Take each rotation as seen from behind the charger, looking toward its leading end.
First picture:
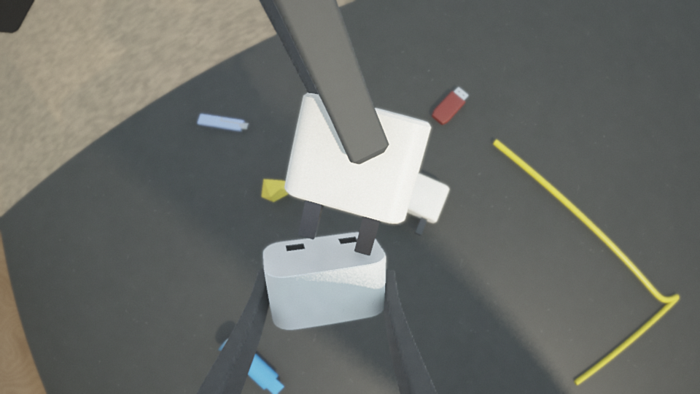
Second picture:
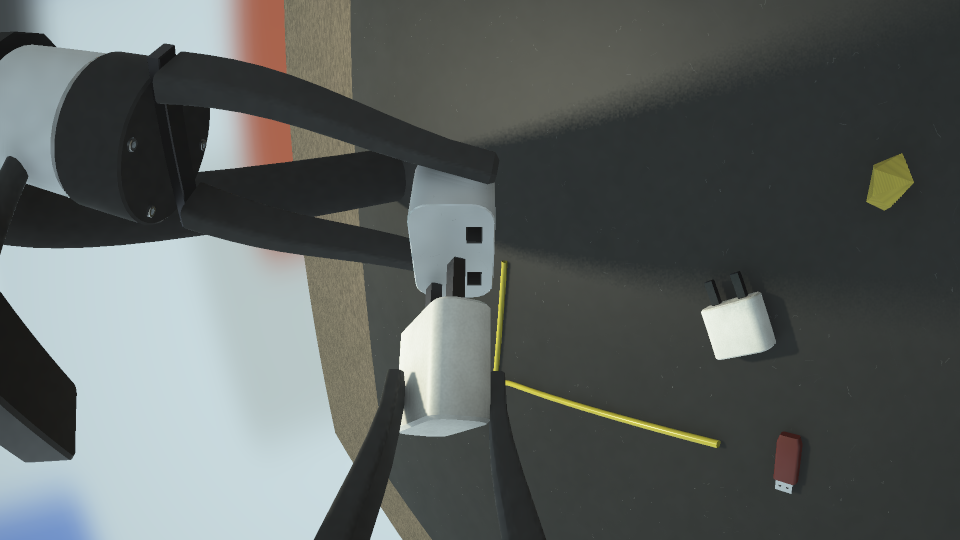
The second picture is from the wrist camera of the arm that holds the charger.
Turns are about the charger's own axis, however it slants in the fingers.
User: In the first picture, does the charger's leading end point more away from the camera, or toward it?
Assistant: away

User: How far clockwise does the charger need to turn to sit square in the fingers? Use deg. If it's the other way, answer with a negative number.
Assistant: -23
